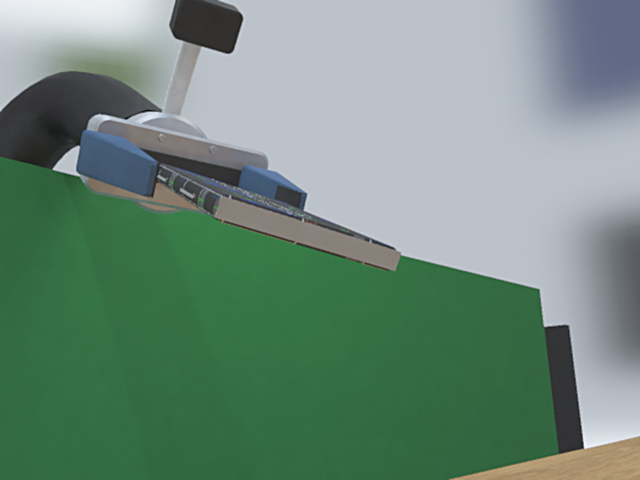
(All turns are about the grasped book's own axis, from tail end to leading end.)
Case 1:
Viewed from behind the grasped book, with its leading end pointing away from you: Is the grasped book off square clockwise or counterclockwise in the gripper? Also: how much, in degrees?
counterclockwise, 6°
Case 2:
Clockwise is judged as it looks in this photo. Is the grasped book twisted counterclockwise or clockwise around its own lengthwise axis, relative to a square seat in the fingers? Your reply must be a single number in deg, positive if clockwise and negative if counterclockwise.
+6
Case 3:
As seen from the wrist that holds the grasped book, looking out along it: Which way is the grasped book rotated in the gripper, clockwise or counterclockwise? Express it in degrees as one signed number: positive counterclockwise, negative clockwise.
+6
